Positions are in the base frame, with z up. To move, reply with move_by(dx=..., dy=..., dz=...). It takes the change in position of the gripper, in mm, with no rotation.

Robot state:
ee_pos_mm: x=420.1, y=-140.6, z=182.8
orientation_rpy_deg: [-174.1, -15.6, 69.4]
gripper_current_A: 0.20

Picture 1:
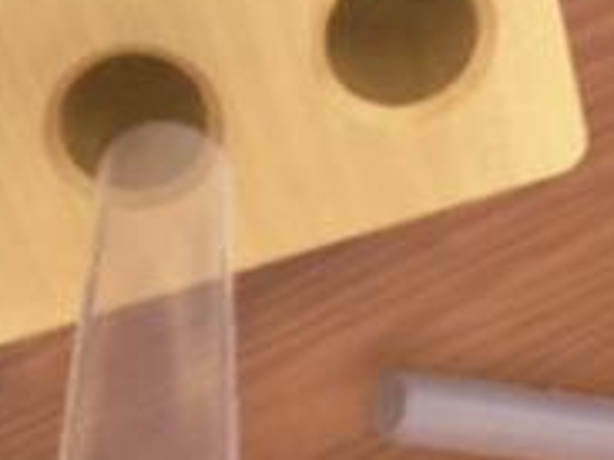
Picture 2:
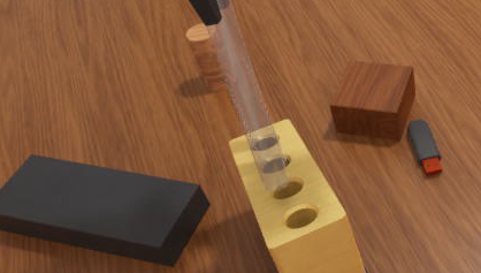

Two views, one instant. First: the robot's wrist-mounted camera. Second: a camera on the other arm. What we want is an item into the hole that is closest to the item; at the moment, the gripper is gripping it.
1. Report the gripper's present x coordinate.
420.1

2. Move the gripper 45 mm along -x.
move_by(dx=-45.0, dy=0.0, dz=0.0)
